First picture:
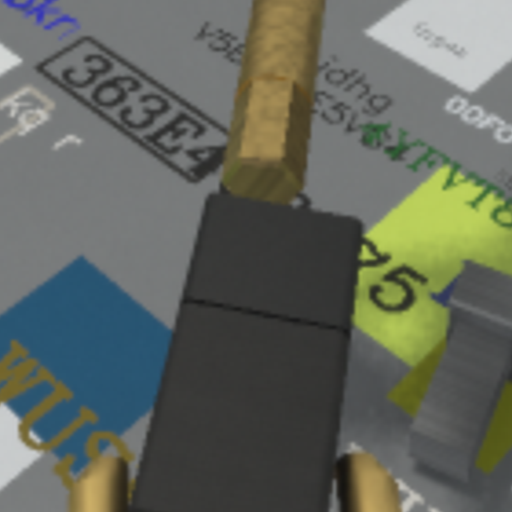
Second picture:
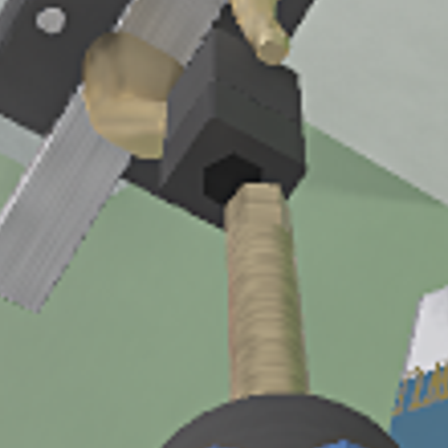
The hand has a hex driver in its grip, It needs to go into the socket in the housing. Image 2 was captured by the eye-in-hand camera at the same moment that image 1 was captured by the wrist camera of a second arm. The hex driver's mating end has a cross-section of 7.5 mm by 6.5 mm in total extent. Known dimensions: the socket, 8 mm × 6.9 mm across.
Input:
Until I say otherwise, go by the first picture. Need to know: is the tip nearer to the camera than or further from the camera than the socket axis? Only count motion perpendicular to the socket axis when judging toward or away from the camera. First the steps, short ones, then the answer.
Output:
The first picture: tip at [261, 188], socket at [280, 263]
The second picture: tip at [258, 207], socket at [232, 182]
Let g be the gap along the axis, d the offset away from the first picture's camera, and s the offset to the right in the first picture
s ≈ -2.8 mm
In the first picture it looks 5.6 mm out along the axis: 0.78 g - 0.62 d - 0.01 s = 5.6
In the second picture it looks 2.9 mm across the axis (right is positive): 0.89 d - 0.45 s = 2.9
Solving: g = 8.6 mm, d = 1.8 mm
Answer: Further

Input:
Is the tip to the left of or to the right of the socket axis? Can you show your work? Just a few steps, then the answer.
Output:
Tip at [261, 188], socket at [280, 263]
Gap along the axis ≈ 8.7 mm
Pushed straight in, it lands at [244, 270]
Its miss has a component of 34.1 px to the left
Scale that way ≈ 12.18 px/mm
Offset = 34.1 / 12.18 = 2.8 mm
Answer: Left

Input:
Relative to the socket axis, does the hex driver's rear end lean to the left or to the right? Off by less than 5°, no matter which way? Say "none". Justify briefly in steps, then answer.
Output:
Tip at [261, 188]
20 mm back along its center line: [284, 31]
If it were straight, that would be at [293, 33]
The difference has a component of 9.1 px to the left
At about 9.95 px/mm, that's 9.1 / 9.95 = 0.9 mm
Its rear end leans asin(0.9 / 20) = 3° that way, so its tip points to the right
Answer: none
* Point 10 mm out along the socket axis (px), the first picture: [297, 169]
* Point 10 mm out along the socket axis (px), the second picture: [232, 225]
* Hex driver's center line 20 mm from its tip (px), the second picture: [264, 300]
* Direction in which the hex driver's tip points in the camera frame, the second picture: [-0.07, -0.34, 0.94]
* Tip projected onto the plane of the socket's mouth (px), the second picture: [257, 169]

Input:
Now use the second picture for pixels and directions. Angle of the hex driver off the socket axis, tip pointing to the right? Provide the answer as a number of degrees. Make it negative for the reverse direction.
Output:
-1
